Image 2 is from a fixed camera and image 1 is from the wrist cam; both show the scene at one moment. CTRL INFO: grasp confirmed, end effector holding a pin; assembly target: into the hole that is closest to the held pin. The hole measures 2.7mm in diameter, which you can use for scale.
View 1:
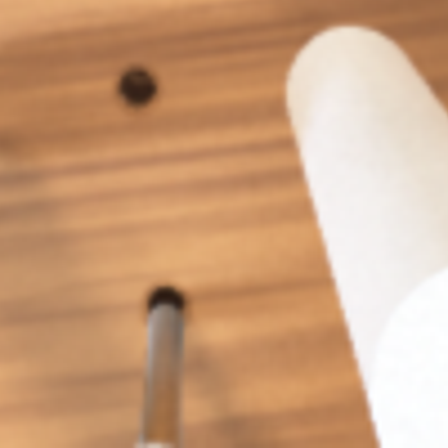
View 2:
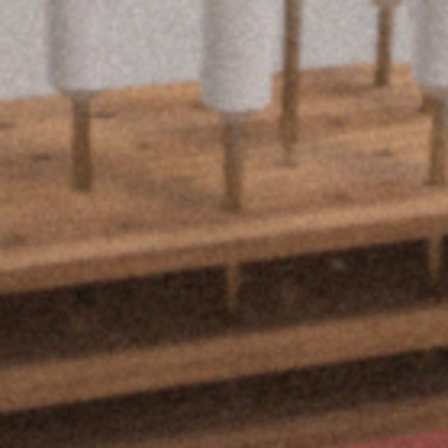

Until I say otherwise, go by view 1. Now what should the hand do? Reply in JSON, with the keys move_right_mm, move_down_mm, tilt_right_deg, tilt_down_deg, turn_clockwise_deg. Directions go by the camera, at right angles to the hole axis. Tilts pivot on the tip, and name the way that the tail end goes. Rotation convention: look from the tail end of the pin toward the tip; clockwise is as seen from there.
{"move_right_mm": 0.0, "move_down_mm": 0.0, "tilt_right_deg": 0, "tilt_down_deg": 0, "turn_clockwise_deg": 0}
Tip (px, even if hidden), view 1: (166, 309)
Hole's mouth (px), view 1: (166, 308)
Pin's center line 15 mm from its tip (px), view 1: (163, 377)
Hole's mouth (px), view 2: (287, 163)
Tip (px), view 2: (287, 162)
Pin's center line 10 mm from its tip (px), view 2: (290, 85)
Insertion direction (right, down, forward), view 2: [-0.02, 0.85, 0.52]
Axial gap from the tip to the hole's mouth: 0.1 mm
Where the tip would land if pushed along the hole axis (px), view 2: (287, 163)
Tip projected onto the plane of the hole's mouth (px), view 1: (166, 308)
